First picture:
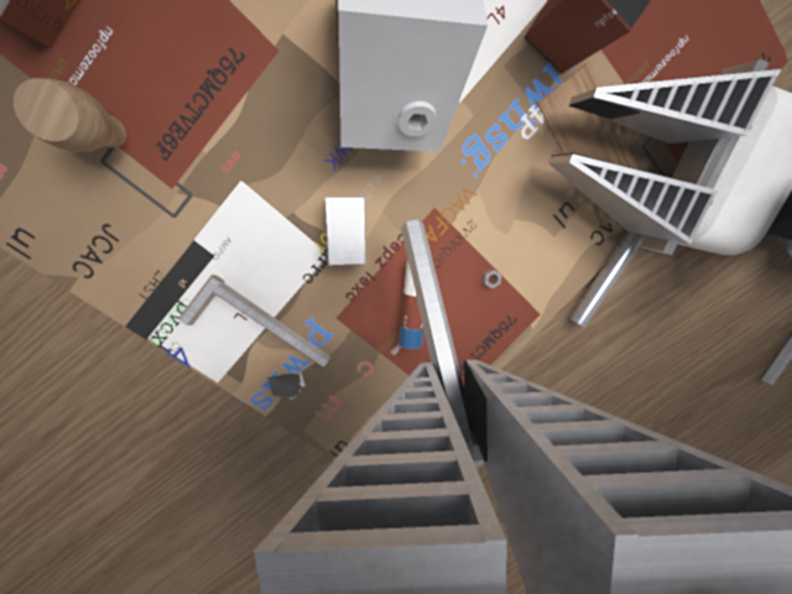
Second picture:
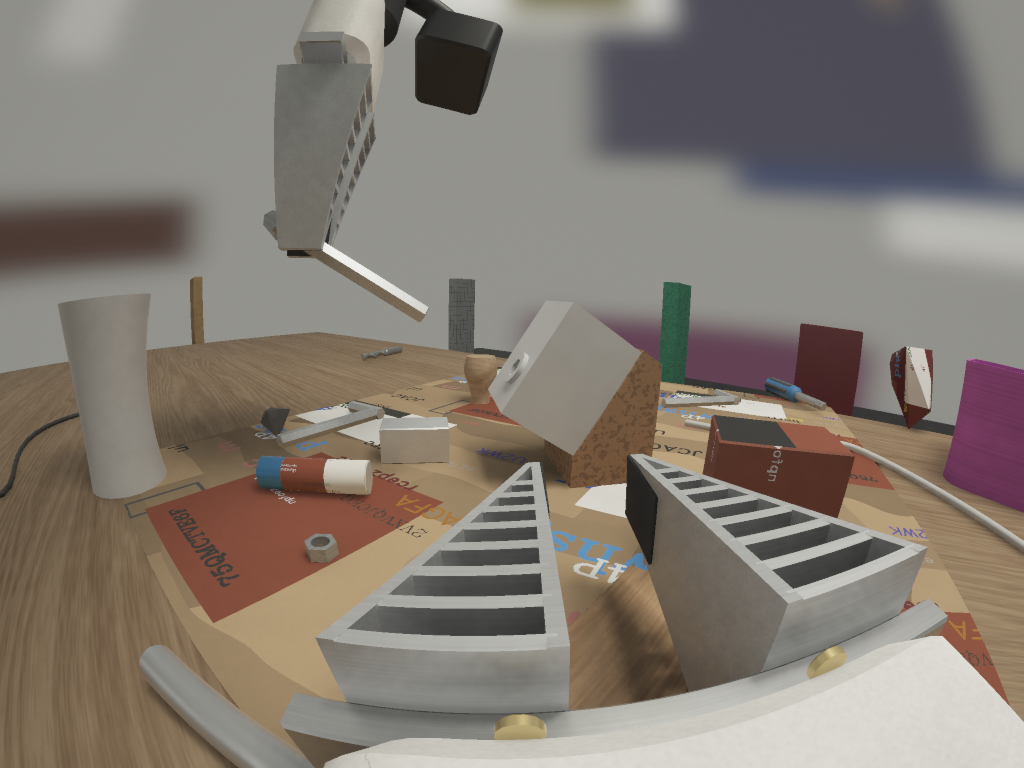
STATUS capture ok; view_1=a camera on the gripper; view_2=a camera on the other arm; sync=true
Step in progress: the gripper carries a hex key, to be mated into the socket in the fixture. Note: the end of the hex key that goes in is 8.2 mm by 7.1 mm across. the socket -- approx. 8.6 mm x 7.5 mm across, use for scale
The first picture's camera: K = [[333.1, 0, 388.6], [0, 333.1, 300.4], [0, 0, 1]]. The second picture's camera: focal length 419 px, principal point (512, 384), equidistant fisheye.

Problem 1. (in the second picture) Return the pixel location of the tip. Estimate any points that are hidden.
(424, 315)
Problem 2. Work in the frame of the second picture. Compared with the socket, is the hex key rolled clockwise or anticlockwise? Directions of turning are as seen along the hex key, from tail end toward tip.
Anticlockwise
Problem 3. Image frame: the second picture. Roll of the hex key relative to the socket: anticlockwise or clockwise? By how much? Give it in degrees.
10° anticlockwise
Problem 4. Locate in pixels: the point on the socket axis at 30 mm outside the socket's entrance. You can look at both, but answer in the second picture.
(454, 328)
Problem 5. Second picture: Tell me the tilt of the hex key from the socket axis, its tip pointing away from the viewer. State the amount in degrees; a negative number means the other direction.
8
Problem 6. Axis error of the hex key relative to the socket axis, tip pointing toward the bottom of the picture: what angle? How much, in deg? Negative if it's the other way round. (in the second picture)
0
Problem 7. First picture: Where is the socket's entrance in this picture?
(417, 122)
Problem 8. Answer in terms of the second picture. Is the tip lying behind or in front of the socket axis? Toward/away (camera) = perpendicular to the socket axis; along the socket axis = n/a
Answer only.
Behind
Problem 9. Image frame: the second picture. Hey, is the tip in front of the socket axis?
No
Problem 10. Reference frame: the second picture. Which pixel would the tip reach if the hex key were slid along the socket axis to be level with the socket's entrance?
(509, 369)
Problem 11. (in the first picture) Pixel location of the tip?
(411, 224)
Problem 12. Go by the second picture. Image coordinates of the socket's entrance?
(514, 366)
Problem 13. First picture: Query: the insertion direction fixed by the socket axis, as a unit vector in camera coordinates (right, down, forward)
[-0.05, -0.96, 0.29]
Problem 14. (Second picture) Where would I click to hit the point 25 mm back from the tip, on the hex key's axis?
(374, 284)
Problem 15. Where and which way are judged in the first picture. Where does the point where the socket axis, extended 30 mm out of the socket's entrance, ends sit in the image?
(423, 188)
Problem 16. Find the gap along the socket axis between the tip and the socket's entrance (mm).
44
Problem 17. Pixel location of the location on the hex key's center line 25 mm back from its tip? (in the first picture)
(427, 290)
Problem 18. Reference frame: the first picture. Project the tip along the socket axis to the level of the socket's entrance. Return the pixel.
(403, 125)
